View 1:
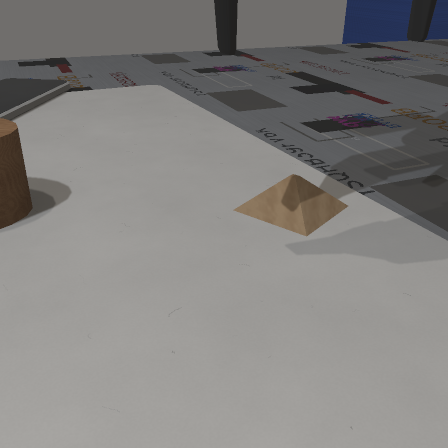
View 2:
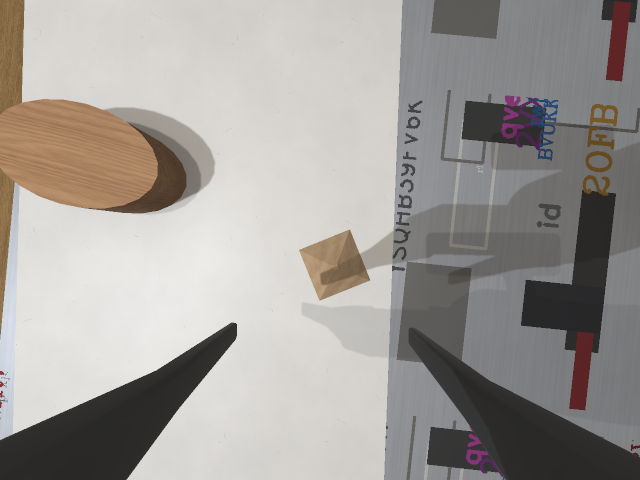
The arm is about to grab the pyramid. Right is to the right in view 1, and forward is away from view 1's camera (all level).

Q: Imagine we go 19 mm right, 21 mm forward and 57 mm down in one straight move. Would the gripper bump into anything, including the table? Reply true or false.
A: false
